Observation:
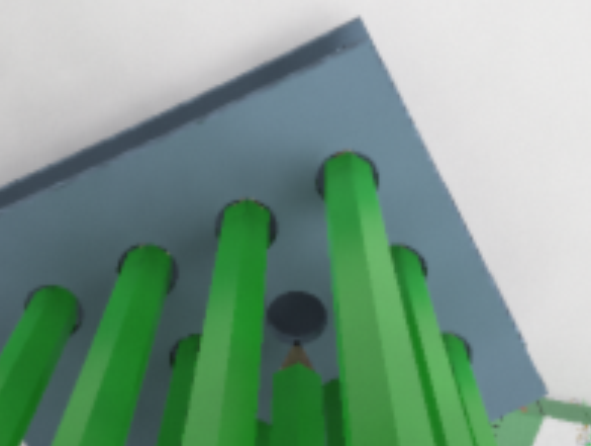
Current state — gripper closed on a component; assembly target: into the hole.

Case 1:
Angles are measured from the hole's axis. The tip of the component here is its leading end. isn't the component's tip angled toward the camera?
no
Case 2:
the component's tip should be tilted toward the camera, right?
yes
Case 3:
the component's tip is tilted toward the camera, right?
no
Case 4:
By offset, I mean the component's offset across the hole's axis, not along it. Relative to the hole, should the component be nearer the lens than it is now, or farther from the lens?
Nearer
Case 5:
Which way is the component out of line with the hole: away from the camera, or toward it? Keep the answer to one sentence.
It is out of line away from the camera.
